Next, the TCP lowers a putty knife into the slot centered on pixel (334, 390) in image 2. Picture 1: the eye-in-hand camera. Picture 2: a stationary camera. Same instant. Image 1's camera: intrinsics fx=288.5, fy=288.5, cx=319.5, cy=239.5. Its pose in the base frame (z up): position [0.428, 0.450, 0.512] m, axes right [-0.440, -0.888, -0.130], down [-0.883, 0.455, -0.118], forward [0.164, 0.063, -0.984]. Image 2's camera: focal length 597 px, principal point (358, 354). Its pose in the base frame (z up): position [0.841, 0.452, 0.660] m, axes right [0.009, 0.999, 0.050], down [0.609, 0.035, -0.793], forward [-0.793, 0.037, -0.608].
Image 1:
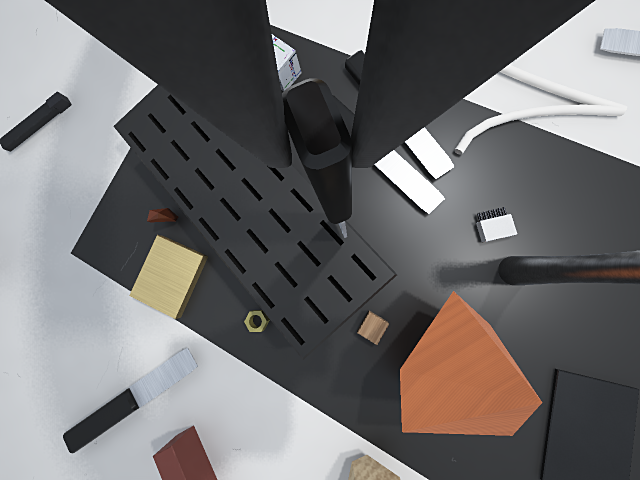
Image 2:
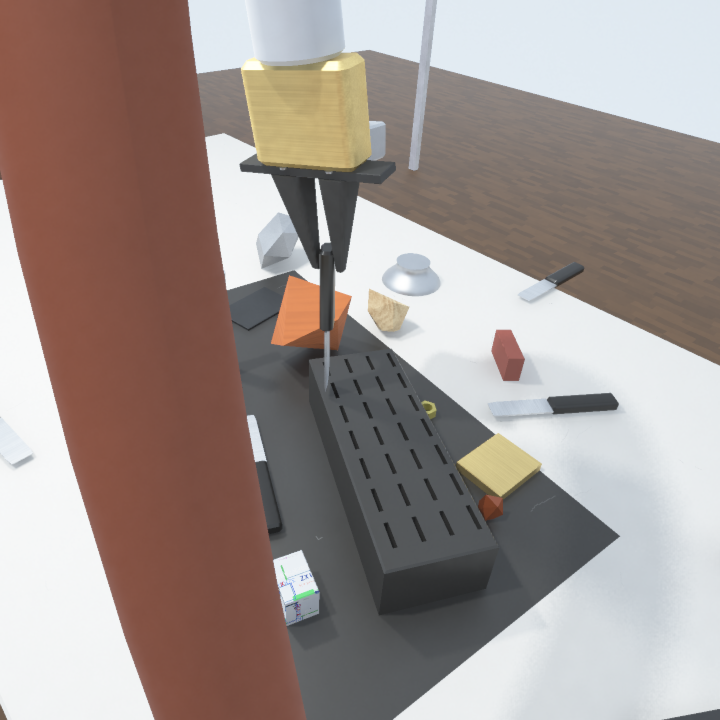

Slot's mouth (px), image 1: (331, 232)
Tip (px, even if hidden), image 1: (340, 225)
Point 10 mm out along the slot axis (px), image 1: (330, 230)
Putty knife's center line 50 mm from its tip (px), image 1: (335, 207)
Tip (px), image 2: (326, 384)
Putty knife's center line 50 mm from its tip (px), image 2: (327, 335)
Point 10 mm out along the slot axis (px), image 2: (335, 381)
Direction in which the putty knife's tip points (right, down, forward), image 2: [-0.04, 0.80, 0.59]
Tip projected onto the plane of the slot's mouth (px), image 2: (326, 390)
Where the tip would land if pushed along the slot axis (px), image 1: (341, 226)

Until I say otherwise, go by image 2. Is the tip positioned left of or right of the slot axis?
Left

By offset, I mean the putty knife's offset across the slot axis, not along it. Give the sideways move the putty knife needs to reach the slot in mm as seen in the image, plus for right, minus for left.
+7.0 mm

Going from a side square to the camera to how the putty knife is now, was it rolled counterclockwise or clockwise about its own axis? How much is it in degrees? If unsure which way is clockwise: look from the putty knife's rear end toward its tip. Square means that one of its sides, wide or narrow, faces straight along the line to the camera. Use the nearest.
Clockwise, 7 degrees

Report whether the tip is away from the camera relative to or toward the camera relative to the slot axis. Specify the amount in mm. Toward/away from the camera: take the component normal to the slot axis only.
Toward, 0.6 mm

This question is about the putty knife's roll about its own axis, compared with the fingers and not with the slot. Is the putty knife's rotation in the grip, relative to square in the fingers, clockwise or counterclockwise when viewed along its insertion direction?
Counterclockwise

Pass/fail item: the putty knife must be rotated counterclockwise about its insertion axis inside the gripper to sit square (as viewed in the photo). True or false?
False

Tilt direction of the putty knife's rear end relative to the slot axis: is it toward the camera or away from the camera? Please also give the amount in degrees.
Away, 1 degree

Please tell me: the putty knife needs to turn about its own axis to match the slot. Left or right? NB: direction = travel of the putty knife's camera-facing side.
Right

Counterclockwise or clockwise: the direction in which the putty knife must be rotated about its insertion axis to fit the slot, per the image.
counterclockwise
